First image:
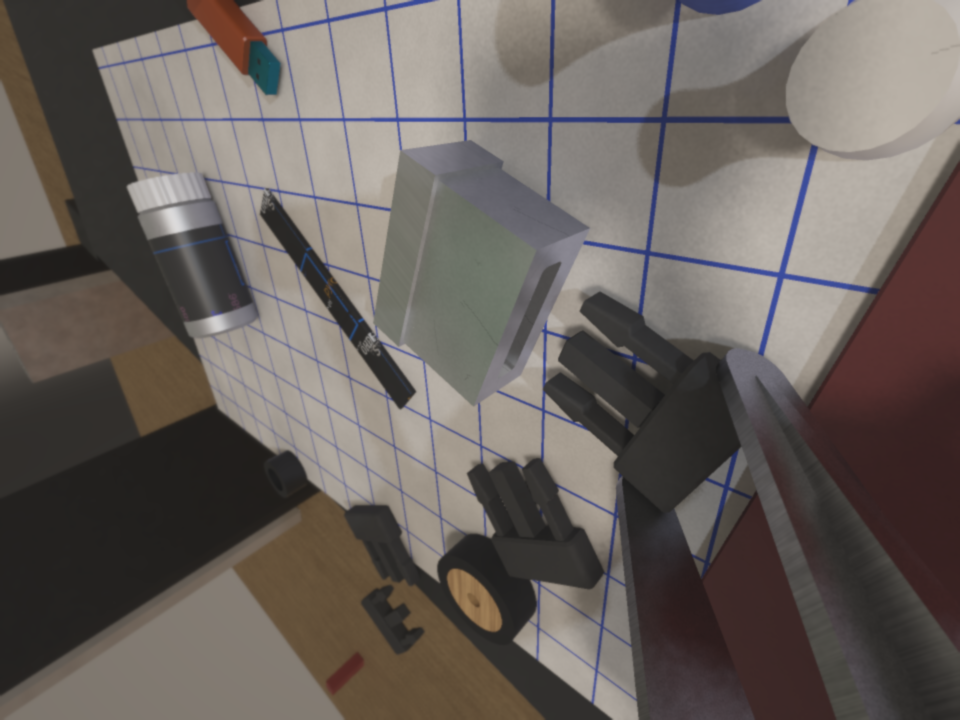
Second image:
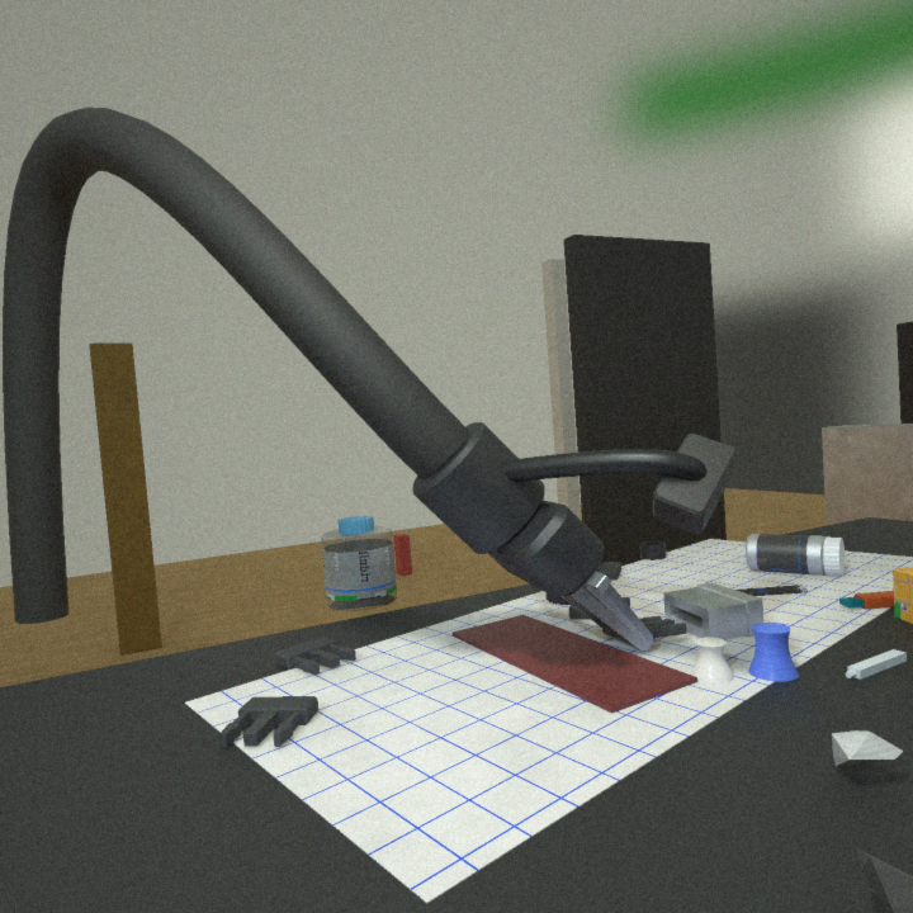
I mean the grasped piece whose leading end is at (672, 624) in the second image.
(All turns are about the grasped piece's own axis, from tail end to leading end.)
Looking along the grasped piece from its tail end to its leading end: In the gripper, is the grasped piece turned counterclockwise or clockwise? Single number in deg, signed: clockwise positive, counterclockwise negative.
-5
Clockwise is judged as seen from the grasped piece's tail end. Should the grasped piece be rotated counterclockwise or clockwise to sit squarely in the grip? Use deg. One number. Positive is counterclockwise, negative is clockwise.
-5
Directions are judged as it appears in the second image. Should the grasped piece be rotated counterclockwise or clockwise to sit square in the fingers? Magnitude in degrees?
Clockwise, 5°
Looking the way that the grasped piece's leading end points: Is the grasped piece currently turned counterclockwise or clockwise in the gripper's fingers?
Counterclockwise
